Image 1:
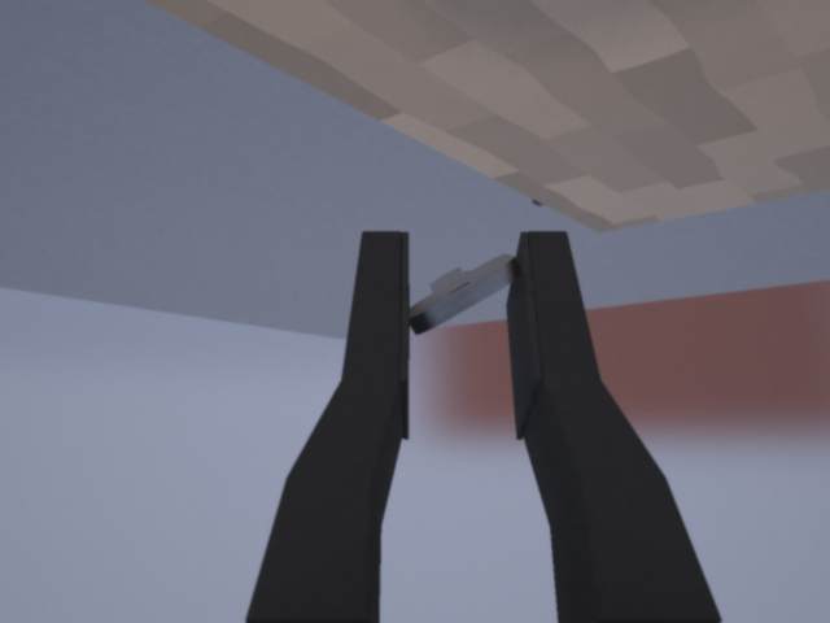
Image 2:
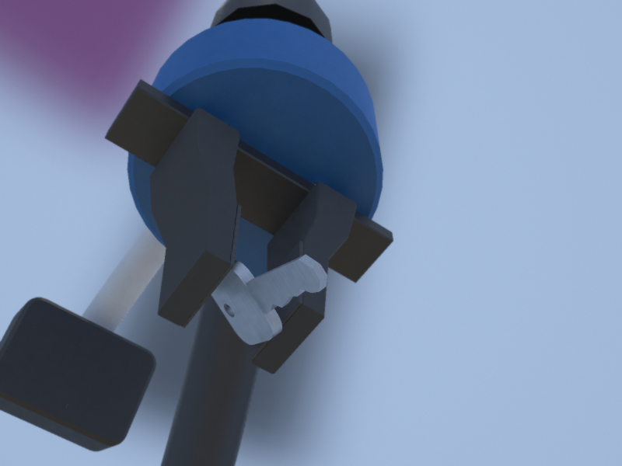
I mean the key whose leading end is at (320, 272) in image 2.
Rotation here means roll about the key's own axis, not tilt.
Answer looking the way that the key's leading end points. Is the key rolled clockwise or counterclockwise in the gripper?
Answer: counterclockwise
